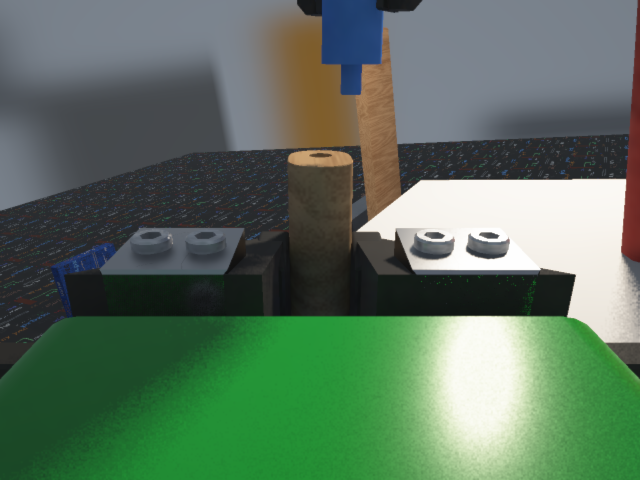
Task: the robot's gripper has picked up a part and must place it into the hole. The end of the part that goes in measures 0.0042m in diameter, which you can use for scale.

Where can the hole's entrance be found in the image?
[320, 155]
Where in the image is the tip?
[350, 94]
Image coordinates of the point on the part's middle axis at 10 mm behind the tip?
[351, 42]
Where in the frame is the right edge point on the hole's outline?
[331, 155]
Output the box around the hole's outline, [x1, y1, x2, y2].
[308, 153, 331, 157]
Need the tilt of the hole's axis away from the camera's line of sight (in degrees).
80°
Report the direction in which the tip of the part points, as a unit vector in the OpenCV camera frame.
[0.00, 0.94, 0.35]
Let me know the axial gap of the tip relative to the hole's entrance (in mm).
12.0 mm
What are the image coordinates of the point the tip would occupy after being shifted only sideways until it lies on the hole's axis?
[320, 95]
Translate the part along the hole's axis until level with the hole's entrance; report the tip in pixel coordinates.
[349, 152]
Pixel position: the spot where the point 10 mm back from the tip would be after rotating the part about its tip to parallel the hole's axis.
[351, 42]
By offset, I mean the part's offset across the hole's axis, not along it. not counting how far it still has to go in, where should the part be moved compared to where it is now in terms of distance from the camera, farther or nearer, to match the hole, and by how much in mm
nearer, 3.1 mm
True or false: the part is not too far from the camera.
False
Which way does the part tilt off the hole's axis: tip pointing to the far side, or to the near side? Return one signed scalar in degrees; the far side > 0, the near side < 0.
0
